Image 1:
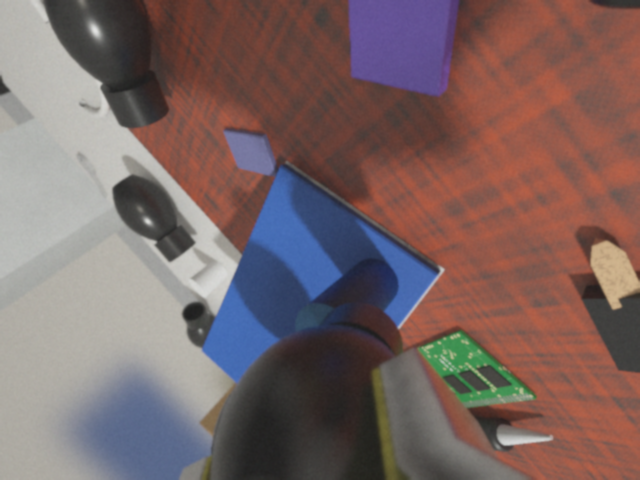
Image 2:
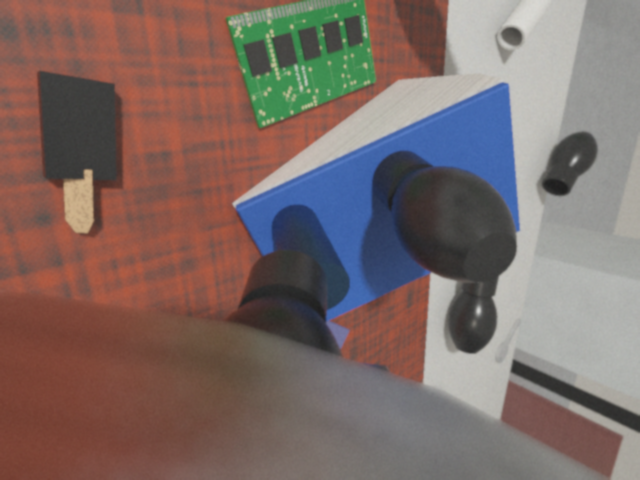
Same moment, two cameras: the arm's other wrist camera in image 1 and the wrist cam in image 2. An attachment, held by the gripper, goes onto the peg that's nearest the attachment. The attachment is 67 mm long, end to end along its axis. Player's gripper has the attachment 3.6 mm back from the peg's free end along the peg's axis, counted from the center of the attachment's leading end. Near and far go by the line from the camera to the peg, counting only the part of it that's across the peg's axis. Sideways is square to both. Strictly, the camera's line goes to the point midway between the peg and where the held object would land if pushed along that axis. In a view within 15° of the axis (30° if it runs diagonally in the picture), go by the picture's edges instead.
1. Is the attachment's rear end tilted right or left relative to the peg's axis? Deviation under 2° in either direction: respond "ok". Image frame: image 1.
right
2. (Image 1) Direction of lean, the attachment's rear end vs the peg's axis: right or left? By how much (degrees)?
right, 5°
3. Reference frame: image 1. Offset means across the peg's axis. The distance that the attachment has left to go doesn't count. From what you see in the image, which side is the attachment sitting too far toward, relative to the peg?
The right
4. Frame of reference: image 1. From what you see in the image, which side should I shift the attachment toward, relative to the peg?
The left
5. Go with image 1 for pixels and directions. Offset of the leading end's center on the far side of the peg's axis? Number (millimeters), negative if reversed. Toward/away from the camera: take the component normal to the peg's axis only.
-9.4
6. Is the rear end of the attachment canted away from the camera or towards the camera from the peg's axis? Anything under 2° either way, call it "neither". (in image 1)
towards
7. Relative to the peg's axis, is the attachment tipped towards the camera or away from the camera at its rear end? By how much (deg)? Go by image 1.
towards, 15°
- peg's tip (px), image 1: [323, 334]
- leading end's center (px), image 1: [359, 344]
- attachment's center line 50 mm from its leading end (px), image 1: [312, 456]
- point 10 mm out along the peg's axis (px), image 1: [308, 350]
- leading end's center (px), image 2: [288, 283]
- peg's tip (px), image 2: [320, 288]
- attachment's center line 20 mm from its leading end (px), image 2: [280, 326]
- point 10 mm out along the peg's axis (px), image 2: [328, 307]
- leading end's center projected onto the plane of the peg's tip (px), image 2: [286, 276]
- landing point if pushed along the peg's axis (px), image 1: [363, 338]
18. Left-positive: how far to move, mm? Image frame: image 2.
-9.6 mm
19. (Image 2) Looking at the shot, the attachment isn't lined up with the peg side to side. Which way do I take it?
Right
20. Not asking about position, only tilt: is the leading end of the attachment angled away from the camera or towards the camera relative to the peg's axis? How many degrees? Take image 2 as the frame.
away, 5°
